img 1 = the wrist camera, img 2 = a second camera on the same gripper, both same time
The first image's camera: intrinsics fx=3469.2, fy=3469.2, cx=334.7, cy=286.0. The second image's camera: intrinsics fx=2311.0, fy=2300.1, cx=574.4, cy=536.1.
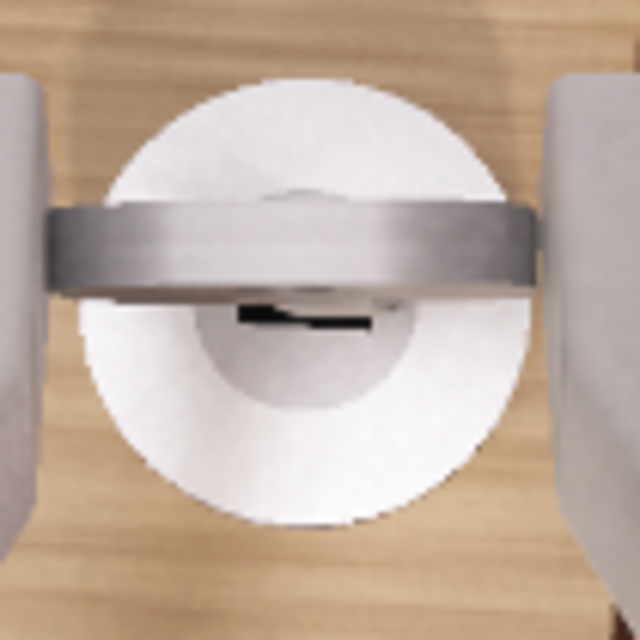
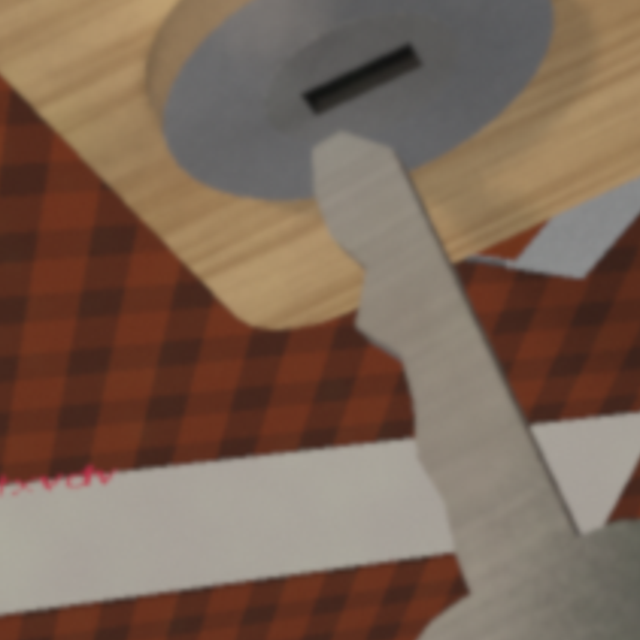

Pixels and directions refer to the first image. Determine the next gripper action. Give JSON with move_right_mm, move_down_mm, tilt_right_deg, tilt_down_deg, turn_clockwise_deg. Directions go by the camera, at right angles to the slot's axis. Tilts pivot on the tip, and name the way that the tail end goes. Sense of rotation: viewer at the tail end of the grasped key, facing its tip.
{"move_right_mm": -3.2, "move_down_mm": -0.2, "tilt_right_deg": 3, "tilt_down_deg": -5, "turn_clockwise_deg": 3}
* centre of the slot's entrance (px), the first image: (305, 300)
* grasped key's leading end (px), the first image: (362, 295)
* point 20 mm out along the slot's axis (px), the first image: (296, 251)
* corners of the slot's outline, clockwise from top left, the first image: (241, 269), (373, 276), (370, 331), (237, 323)
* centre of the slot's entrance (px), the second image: (362, 79)
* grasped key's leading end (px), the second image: (334, 149)
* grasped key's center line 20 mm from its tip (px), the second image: (452, 404)
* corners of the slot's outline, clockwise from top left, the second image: (299, 93), (409, 41), (423, 65), (316, 116)
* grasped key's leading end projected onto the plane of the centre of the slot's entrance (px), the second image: (315, 101)
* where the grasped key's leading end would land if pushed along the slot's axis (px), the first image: (362, 303)
